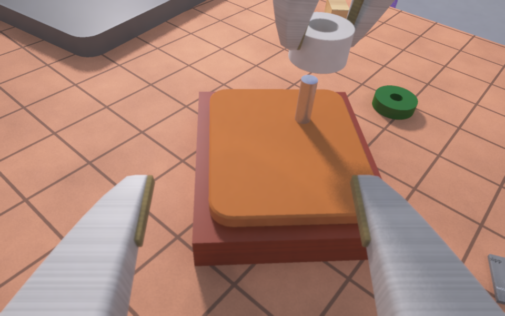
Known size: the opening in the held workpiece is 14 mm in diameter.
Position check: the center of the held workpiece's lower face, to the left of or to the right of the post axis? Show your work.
Leading end at (317, 58), post at (309, 79)
Gap along the axis ≈ 11.0 mm
Pushed straight on, it lands at (313, 78)
Its miss has a component of 3.5 px to the right
Scale that way ≈ 2.0 px/mm
Offset = 3.5 / 2.0 = 1.8 mm
Final answer: right
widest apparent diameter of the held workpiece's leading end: 58 px
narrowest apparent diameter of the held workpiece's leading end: 29 px
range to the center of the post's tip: 20.0 cm
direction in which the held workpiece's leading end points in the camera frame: [-0.05, 0.72, 0.70]
